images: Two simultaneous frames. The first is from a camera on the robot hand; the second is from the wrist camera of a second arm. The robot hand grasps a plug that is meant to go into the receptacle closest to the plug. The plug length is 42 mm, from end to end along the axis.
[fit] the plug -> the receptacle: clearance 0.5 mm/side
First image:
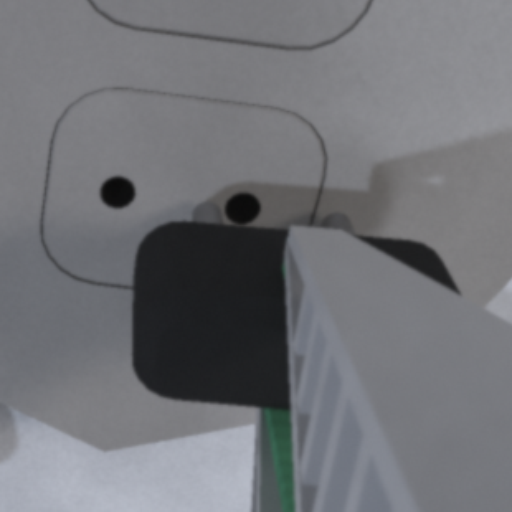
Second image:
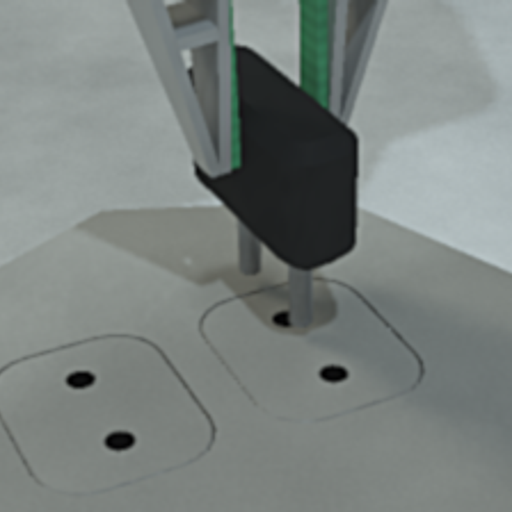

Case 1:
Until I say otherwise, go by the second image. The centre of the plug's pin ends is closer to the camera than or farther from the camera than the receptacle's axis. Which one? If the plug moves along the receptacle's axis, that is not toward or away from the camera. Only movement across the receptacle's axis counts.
Farther

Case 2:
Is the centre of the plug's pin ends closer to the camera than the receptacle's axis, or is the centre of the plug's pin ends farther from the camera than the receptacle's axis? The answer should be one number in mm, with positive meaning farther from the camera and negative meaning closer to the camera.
11.7

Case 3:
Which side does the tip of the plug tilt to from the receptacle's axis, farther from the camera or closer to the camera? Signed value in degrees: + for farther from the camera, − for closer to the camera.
3

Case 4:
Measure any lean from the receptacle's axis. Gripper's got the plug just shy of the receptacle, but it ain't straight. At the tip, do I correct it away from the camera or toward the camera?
Toward

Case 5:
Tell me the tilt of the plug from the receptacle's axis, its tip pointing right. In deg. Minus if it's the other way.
1

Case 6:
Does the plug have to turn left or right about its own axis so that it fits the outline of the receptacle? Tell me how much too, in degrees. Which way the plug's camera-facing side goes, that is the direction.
Left, 4°

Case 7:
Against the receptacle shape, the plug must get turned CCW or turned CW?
CW

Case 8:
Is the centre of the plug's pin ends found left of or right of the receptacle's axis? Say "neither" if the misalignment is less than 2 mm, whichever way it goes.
Left
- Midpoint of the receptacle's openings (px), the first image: (180, 200)
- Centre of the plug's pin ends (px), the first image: (270, 219)
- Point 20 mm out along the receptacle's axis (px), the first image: (188, 265)
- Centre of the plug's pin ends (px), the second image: (275, 295)
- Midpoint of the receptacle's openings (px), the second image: (309, 345)
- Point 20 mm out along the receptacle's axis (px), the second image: (310, 252)
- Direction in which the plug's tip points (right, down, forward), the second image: [0.04, 0.67, 0.74]
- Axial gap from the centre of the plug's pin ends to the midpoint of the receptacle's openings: 2.9 mm
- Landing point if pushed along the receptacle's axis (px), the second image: (275, 308)
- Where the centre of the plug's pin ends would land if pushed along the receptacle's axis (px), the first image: (268, 210)
